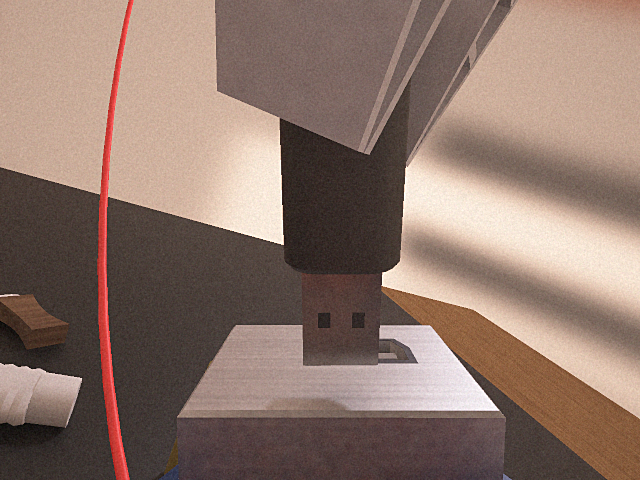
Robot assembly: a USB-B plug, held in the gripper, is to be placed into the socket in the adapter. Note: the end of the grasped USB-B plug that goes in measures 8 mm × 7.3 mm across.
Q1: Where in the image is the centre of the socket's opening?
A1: (373, 350)
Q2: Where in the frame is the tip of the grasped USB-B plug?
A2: (339, 347)
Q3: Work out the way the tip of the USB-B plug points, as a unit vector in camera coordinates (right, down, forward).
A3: [0.00, 0.94, 0.34]
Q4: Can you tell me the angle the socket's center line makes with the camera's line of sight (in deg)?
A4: 70 deg
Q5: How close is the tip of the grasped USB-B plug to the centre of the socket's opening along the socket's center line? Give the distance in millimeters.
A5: 3.9 mm
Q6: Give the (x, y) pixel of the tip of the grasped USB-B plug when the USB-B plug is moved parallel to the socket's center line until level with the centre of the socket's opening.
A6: (338, 380)
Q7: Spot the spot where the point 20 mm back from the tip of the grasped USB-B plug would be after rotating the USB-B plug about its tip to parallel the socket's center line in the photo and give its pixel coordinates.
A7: (340, 171)
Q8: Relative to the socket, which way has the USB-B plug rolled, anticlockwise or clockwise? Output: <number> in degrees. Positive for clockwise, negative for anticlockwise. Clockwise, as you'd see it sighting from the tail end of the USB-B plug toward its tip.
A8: 0
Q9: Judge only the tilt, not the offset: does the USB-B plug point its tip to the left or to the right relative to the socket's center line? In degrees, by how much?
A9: left, 1 deg
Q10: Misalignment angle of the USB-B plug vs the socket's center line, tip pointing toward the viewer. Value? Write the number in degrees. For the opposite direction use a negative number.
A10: -14
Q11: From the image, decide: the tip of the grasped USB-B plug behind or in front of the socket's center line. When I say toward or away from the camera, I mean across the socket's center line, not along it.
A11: in front
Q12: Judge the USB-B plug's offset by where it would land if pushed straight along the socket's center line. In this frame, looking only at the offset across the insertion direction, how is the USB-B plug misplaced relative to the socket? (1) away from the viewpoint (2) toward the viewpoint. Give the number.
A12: 2
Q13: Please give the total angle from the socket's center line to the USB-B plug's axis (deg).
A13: 14 deg
